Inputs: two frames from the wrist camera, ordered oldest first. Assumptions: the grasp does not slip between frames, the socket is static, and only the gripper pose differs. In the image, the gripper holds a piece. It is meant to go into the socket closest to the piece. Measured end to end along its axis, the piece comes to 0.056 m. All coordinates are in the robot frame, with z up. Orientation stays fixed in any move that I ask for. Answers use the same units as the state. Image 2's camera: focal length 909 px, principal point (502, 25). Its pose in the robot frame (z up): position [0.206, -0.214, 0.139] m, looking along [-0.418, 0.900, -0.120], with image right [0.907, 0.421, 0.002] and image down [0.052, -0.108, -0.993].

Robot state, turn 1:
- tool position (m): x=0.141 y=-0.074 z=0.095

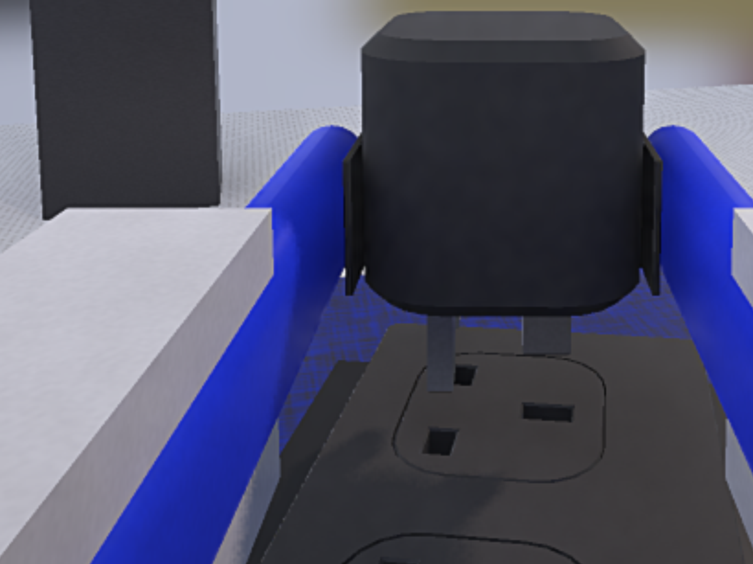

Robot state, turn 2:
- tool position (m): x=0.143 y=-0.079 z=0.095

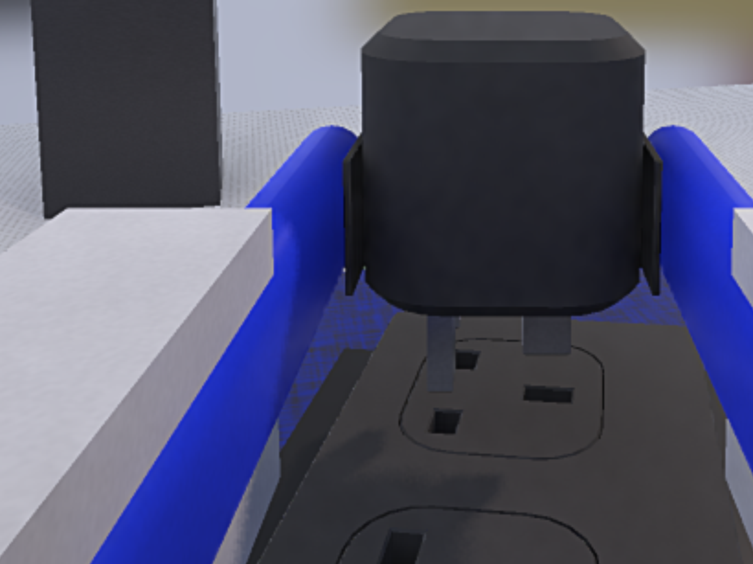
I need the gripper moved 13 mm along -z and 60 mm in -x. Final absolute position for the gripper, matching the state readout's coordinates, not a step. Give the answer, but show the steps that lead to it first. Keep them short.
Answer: Now at x=0.143 y=-0.079 z=0.095
Move by x=-0.060 y=0.000 z=-0.013
x: 0.143 - 0.060 = 0.083
y: -0.079 + 0.000 = -0.079
z: 0.095 - 0.013 = 0.082
=> x=0.083 y=-0.079 z=0.082

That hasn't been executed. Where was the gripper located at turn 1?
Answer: x=0.141 y=-0.074 z=0.095
